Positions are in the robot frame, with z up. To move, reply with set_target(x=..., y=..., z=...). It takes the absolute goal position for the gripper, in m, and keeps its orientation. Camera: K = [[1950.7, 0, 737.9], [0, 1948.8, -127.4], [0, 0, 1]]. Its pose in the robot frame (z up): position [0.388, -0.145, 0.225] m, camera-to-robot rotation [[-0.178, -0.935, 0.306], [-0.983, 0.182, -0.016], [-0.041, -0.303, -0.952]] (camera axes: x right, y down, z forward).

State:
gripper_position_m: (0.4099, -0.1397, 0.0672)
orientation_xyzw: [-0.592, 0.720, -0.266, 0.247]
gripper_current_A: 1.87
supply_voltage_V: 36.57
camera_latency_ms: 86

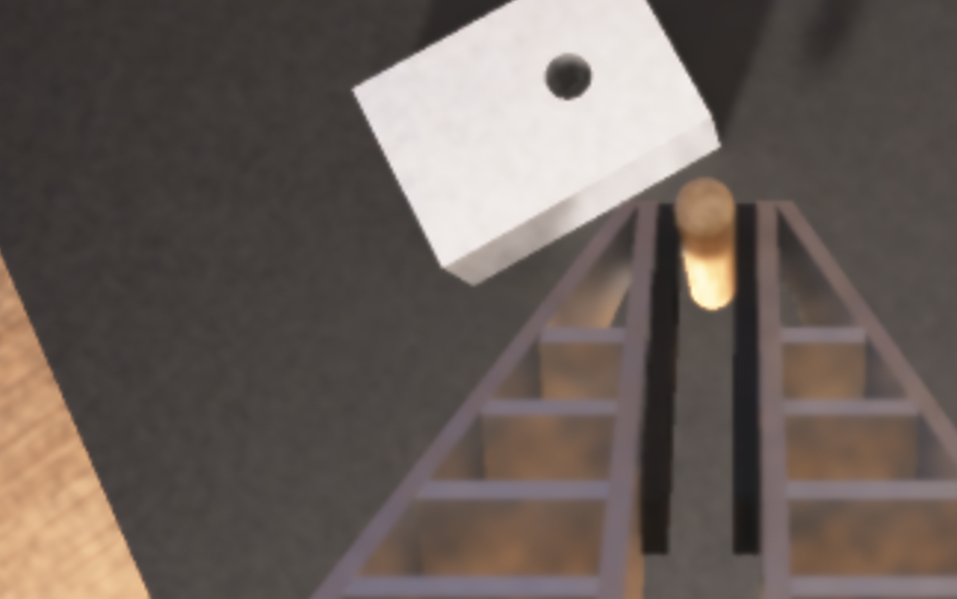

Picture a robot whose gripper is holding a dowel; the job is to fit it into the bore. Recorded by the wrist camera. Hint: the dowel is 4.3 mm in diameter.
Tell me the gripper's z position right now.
0.0672
